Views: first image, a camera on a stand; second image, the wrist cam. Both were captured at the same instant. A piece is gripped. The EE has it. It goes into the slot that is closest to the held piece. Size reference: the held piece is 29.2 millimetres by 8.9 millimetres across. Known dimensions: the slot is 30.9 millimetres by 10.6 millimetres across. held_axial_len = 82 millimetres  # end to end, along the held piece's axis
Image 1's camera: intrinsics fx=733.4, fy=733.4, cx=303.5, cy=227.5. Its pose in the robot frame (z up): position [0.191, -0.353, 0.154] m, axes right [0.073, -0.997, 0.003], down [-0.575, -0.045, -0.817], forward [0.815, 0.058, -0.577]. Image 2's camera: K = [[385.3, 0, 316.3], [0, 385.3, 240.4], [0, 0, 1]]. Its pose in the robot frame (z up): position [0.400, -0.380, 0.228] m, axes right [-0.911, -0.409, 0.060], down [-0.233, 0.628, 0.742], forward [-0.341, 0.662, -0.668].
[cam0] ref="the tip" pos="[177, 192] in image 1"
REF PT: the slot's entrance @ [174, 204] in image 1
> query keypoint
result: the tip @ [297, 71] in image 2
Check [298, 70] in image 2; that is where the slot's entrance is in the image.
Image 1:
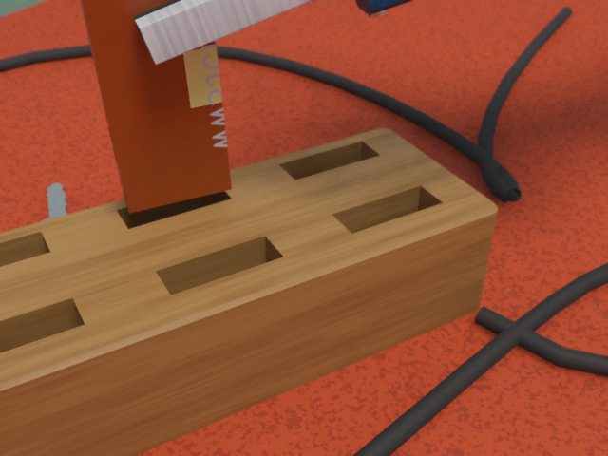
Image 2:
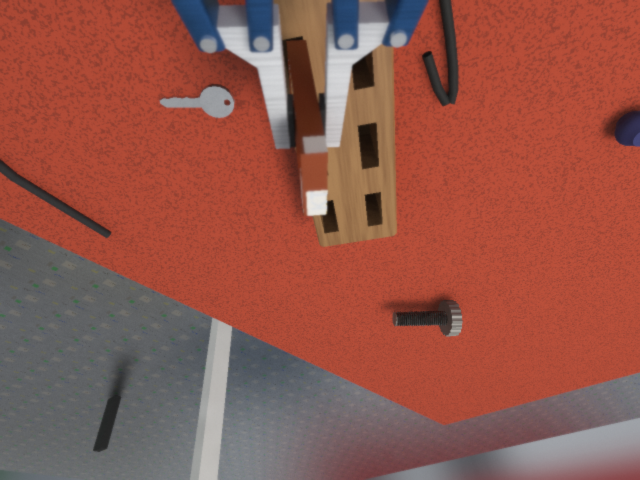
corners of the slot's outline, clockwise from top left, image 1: [116, 210], [216, 181], [232, 198], [128, 229]
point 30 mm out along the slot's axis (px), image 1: [163, 108]
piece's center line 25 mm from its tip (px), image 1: [165, 115]
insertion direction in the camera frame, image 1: [0.00, 0.82, 0.58]
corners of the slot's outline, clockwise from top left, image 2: [280, 40], [302, 35], [314, 97], [294, 101]
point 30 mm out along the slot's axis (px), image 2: [300, 101]
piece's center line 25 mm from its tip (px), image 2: [301, 99]
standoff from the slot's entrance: 3.5 mm
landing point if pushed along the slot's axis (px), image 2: [297, 68]
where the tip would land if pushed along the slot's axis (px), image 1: [179, 203]
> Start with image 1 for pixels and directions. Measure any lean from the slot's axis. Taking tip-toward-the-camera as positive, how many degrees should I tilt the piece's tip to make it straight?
3 degrees
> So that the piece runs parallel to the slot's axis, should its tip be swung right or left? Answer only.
left
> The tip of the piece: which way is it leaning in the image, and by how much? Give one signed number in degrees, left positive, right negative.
-2°
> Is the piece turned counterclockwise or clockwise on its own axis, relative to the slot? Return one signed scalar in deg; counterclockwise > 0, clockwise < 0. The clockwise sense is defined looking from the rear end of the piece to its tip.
-9
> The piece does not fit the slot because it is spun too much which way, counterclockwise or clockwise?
clockwise
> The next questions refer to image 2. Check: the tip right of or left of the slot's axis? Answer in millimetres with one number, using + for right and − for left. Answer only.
-0.2
